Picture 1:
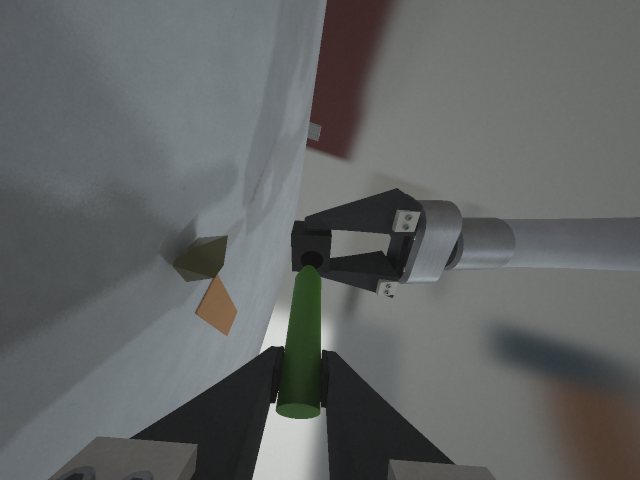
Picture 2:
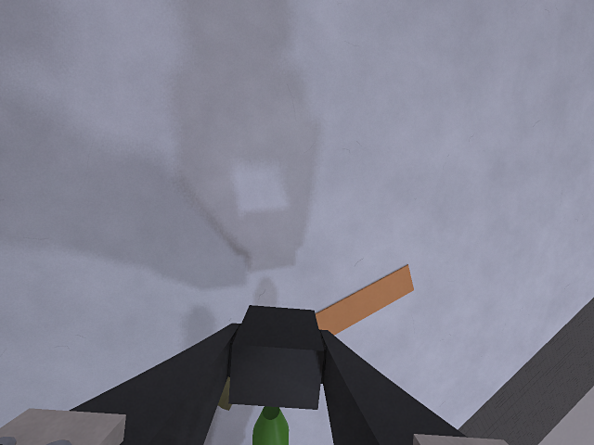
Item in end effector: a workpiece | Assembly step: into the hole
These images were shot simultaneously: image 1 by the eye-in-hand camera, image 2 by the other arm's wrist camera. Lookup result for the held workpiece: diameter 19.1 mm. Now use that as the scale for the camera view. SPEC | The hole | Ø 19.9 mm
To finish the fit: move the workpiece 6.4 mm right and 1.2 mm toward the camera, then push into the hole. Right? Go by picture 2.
Not yet. Tilt the workpiece's tail end 4° left, pivoting on its tip. Then make that move, and push it straight in.

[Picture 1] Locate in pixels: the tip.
[309, 269]

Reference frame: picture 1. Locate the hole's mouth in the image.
[311, 260]

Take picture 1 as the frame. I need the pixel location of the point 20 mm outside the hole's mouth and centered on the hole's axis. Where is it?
[310, 275]

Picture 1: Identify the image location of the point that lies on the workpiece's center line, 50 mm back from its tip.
[304, 328]

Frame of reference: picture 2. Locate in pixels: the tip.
[271, 410]

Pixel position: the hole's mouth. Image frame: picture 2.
[286, 377]

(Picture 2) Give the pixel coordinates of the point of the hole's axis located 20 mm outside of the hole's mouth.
[283, 413]

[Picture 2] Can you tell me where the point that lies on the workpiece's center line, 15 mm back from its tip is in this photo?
[270, 436]

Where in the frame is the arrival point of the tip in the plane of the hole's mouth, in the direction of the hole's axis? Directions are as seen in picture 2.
[274, 374]

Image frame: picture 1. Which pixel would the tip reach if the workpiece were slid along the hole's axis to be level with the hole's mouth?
[310, 254]
